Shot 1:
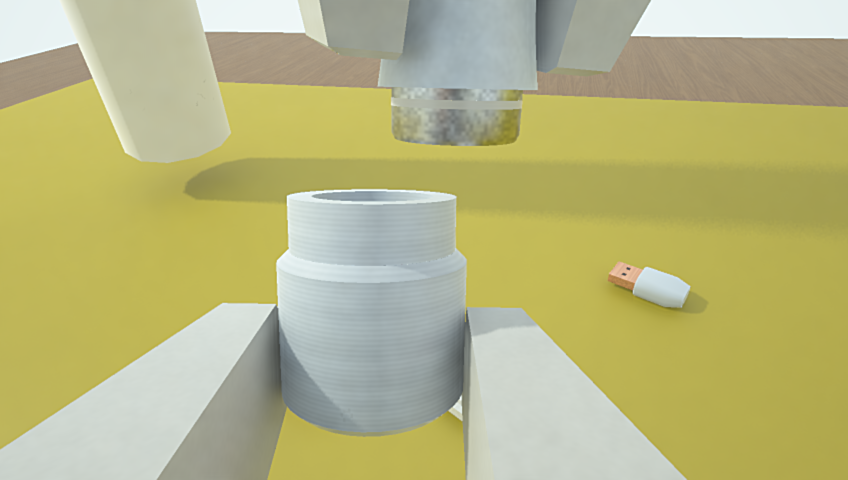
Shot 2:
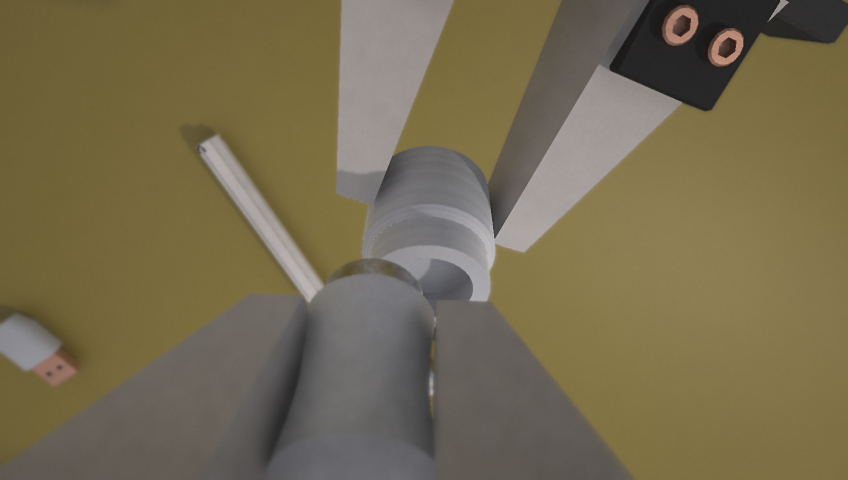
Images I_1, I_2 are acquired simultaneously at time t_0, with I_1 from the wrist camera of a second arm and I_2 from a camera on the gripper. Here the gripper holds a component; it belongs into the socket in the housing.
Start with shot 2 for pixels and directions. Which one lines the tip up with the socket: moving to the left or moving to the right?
right
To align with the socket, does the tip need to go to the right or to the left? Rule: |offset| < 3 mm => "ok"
right
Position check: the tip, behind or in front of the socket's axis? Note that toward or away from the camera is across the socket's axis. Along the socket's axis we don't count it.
in front
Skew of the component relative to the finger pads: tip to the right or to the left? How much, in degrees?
left, 2 deg
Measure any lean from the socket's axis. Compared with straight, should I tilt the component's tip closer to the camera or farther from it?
Closer to the camera.
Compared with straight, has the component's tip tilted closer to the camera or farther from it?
Farther from the camera.
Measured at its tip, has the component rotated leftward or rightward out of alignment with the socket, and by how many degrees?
Leftward, 2°
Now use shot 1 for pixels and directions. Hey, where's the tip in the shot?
[454, 138]
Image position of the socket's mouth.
[373, 195]
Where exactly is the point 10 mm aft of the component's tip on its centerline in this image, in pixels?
[458, 46]
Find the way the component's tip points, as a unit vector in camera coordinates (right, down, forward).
[-0.02, 0.95, 0.30]
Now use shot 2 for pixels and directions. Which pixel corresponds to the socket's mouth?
[427, 289]
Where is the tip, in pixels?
[373, 295]
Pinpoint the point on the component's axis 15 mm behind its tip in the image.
[365, 379]
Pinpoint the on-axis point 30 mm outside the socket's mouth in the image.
[423, 477]
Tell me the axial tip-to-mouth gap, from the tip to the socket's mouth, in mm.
7.0 mm
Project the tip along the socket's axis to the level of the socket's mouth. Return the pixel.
[377, 260]
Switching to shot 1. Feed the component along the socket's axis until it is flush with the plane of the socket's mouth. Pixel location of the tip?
[453, 199]
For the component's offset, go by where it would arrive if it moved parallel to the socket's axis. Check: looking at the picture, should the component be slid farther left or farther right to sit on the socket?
Farther left
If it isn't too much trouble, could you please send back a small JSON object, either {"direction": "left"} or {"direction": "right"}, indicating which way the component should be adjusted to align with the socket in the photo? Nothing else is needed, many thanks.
{"direction": "left"}
